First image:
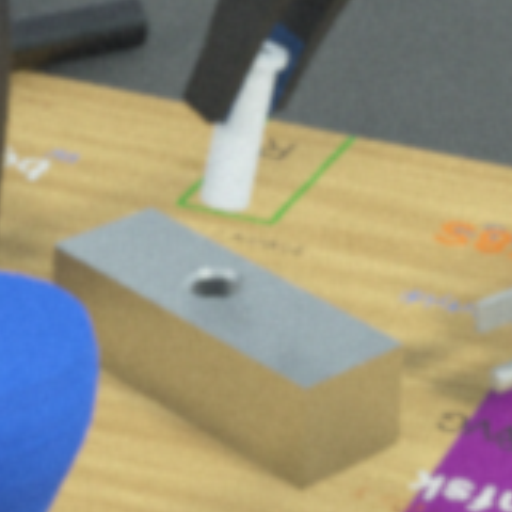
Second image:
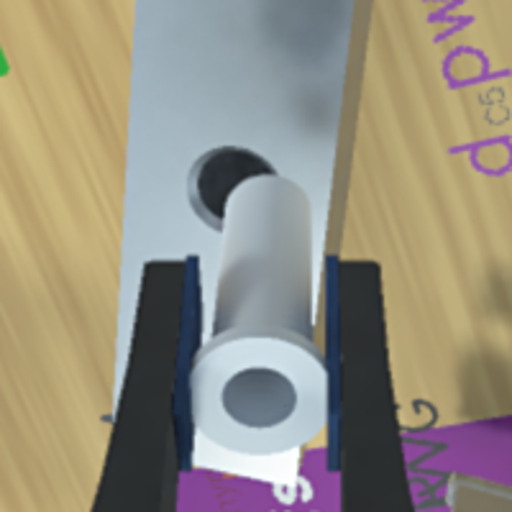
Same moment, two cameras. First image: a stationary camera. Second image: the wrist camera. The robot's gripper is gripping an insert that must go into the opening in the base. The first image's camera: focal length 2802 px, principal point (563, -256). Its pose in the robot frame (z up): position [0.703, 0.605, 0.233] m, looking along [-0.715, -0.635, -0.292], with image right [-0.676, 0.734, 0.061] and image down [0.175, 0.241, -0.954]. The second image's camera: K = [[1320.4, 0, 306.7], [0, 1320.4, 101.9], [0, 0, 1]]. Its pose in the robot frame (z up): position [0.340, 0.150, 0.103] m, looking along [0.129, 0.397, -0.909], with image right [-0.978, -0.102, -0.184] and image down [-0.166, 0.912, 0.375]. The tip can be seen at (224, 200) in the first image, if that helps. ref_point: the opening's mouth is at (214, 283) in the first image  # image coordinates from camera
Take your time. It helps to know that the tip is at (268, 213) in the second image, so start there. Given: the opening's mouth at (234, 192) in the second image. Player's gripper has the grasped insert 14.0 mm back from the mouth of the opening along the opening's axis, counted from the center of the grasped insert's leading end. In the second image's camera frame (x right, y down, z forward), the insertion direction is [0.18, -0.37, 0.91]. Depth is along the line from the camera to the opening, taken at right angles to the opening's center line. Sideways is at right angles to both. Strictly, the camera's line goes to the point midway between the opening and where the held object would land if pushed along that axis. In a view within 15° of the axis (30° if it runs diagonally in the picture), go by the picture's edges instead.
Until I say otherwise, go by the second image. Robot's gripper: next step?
Tilt the insert's back end 11° to the left, pivoting on its tip. Move the insert 0.005 m to the left and 0.007 m further from the camera. Then push it straight in.
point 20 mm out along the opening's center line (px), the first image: (217, 192)
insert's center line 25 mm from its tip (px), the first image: (247, 83)
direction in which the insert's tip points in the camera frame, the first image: [-0.21, 0.96, 0.17]
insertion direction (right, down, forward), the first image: [-0.06, 0.95, 0.29]
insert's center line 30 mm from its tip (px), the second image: (260, 381)
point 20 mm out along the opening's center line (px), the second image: (191, 272)
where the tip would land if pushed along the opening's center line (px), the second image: (293, 160)
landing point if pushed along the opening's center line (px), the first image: (222, 262)
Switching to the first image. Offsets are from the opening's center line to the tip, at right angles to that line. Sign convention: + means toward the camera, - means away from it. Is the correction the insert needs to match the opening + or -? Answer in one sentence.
The correction is +.
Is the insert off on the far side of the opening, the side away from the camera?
Yes
